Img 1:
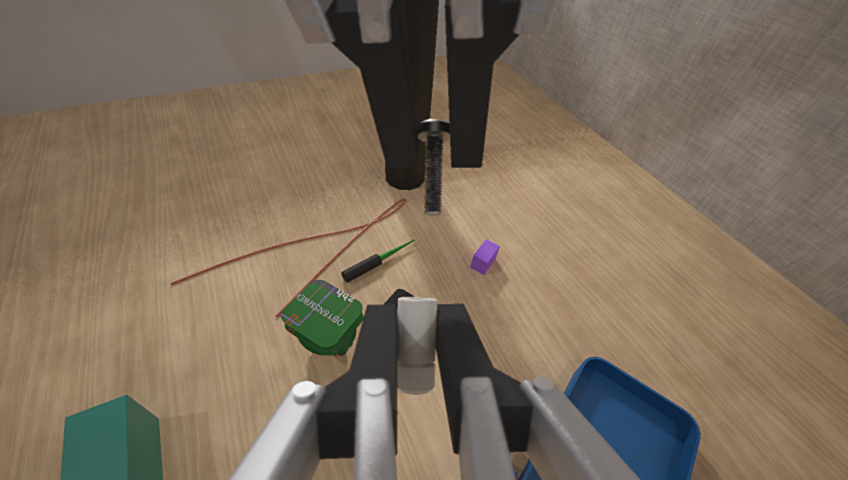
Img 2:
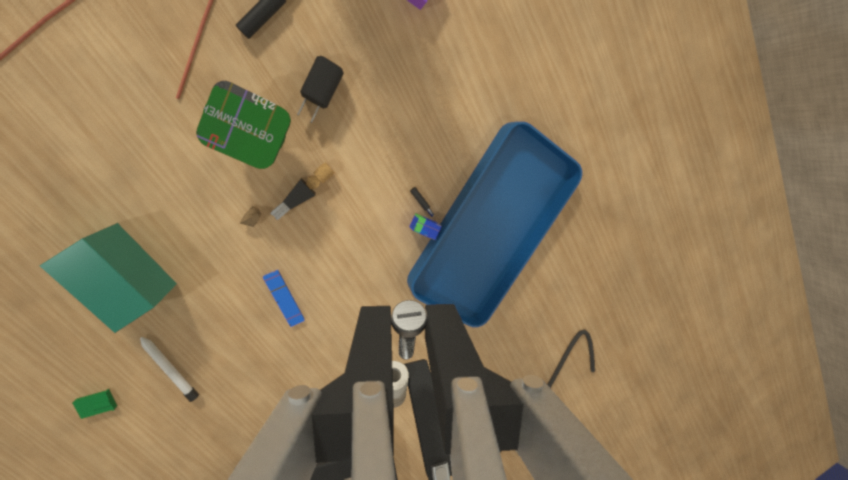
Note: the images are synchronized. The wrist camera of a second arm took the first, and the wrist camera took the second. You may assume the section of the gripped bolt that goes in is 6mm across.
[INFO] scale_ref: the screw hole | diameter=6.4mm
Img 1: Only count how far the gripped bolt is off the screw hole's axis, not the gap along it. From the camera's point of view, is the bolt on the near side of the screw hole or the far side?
The near side.
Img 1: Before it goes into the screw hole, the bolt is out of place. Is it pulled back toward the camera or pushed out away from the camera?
Pulled back
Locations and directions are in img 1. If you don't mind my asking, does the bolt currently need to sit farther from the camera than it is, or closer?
farther
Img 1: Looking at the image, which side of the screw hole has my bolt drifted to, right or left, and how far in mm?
Right, 4.1 mm
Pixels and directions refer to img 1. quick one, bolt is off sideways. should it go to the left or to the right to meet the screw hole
to the left
